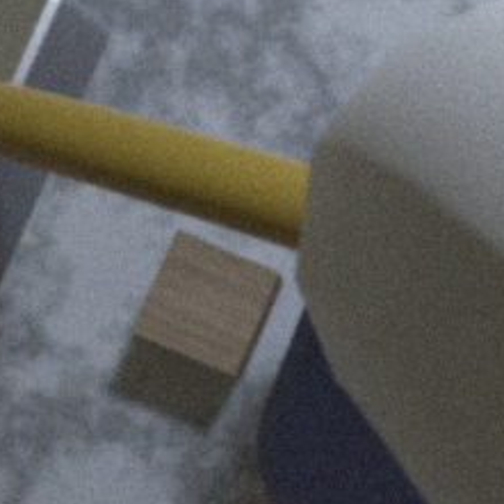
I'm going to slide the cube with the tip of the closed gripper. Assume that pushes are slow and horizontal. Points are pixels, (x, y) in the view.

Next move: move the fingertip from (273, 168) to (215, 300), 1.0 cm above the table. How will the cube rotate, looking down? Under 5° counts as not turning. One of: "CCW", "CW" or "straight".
straight

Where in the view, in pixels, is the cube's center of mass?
(210, 306)

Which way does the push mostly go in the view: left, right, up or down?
down
